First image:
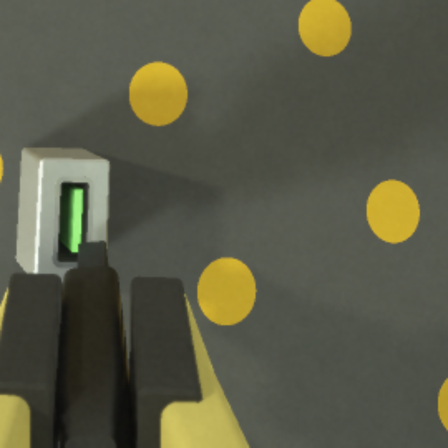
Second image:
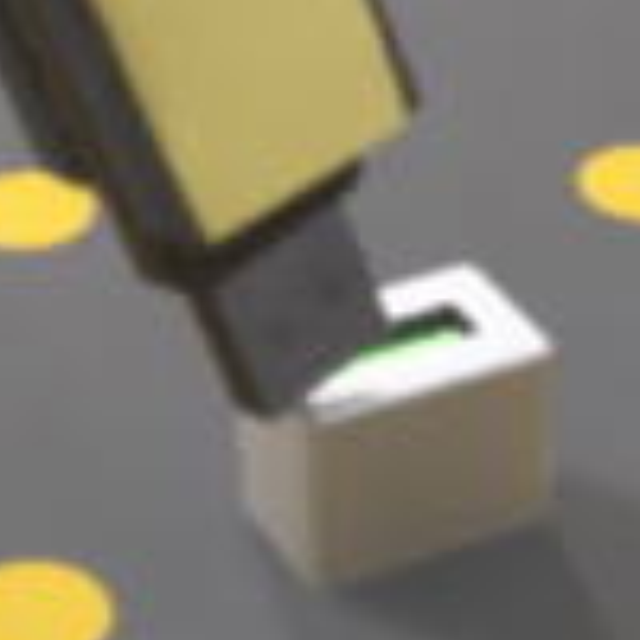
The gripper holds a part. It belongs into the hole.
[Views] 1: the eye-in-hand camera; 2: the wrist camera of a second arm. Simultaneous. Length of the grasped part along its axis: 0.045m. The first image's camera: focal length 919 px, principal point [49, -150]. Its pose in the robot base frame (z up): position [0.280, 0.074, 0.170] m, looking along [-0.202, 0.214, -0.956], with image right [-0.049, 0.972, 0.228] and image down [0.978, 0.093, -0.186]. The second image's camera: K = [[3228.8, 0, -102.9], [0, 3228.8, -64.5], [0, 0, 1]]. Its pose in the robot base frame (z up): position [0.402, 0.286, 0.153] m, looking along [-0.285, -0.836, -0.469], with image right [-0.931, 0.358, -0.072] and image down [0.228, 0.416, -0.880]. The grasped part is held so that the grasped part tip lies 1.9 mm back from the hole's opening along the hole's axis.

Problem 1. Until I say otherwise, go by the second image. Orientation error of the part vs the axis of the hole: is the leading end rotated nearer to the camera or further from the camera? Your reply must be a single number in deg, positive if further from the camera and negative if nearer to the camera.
-7

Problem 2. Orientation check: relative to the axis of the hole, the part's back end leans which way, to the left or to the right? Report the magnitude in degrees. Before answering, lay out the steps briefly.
Leading end at [318, 372]
10 mm back along its center line: [265, 253]
If it were straight, that would be at [316, 253]
The difference has a component of 51.7 px to the left
At about 14.6 px/mm, that's 51.7 / 14.6 = 3.5 mm
Its back end leans asin(3.5 / 10) = 20° that way, so its leading end points to the right
=> 20° left

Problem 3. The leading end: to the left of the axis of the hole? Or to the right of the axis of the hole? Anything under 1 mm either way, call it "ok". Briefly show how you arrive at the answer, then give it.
Leading end at [318, 372], hole at [394, 338]
Gap along the axis ≈ 1.9 mm
Pushed straight in, it lands at [318, 395]
Its miss has a component of 76.3 px to the left
Scale that way ≈ 14.17 px/mm
Offset = 76.3 / 14.17 = 5.4 mm
=> Left

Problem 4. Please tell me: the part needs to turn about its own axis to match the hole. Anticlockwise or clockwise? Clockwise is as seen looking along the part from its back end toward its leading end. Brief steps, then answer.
Across its leading end, its midline runs from [253, 419] to [381, 326]
Matched to the hole, that would run from [245, 414] to [389, 330]
So it's rolled about 11° anticlockwise
=> Clockwise

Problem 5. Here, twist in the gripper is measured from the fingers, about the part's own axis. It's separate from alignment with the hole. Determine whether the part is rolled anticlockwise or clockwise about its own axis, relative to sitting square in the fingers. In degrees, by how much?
7° anticlockwise

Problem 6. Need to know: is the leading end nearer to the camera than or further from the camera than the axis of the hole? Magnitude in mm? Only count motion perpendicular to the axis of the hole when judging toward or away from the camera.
6.9 mm nearer

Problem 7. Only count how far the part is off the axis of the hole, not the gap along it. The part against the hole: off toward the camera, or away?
toward the camera
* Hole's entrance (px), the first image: [73, 221]
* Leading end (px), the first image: [95, 277]
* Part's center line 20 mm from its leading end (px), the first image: [95, 352]
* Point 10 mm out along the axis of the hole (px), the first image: [89, 234]
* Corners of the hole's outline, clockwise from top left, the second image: [301, 343], [453, 298], [487, 333], [333, 379]
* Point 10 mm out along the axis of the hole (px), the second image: [394, 222]
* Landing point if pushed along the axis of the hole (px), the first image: [92, 273]

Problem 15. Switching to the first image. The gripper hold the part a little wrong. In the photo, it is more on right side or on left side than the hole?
Right side

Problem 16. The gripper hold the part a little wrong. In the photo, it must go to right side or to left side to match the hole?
Left side

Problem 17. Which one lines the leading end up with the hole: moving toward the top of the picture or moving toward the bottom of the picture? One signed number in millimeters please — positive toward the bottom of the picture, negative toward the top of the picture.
-8.2
